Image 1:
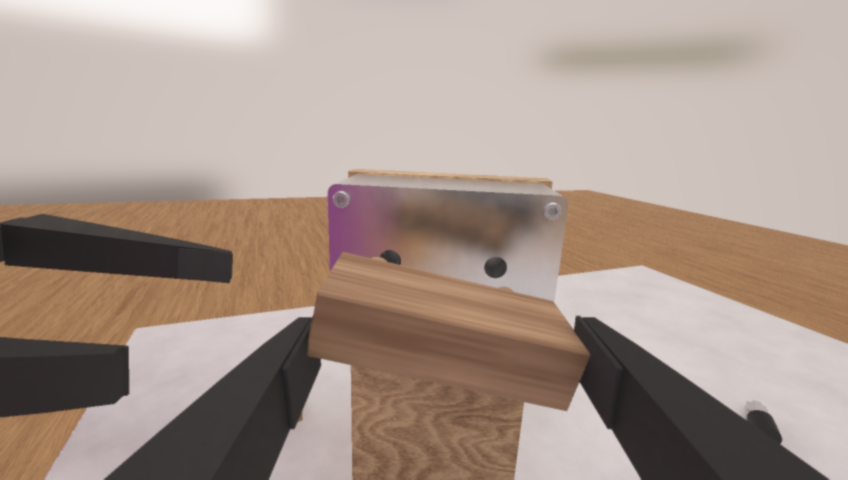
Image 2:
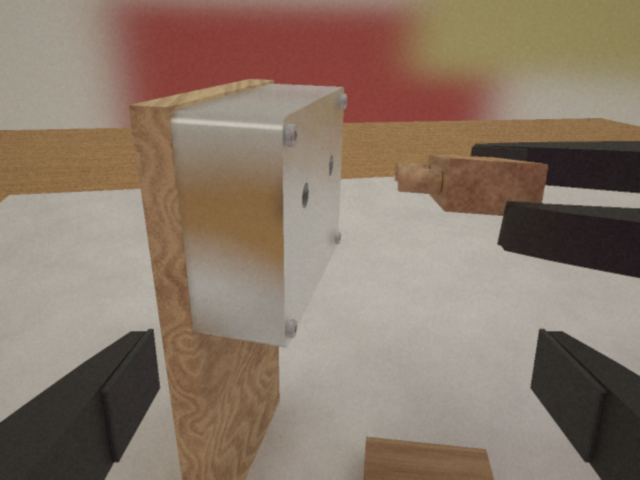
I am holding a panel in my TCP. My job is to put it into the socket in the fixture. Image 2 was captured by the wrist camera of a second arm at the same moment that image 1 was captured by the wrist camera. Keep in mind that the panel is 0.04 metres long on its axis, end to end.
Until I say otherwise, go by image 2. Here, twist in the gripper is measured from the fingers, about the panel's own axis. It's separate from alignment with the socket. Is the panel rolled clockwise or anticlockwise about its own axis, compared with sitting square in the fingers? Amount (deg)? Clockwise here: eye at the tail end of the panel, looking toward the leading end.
Clockwise, 14.0°
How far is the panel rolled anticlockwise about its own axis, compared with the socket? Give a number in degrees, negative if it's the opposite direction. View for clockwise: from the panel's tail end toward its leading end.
-11.8
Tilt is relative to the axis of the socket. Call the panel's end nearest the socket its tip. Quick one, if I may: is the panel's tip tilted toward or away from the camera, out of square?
Toward
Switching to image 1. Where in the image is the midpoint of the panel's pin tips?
(440, 282)
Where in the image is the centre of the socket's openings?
(442, 264)
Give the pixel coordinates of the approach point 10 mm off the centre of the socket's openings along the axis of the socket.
(441, 273)
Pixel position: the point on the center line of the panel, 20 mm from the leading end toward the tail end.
(443, 312)
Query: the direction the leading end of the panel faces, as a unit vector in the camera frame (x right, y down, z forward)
[0.00, -0.29, 0.96]
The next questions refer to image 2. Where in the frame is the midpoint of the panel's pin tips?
(396, 175)
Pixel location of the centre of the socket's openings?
(319, 178)
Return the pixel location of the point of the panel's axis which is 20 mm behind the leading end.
(454, 179)
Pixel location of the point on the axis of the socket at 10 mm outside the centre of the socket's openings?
(346, 181)
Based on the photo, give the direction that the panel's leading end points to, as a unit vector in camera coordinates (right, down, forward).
[-0.99, -0.08, 0.12]
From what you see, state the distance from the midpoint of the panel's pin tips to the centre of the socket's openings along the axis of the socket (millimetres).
27.6 mm
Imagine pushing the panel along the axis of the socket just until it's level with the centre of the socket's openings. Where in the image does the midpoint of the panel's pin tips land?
(320, 168)
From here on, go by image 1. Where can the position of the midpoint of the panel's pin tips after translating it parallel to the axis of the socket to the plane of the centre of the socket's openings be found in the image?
(444, 255)
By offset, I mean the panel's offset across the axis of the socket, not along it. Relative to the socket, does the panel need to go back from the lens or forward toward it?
Back from the lens, 3.7 mm.
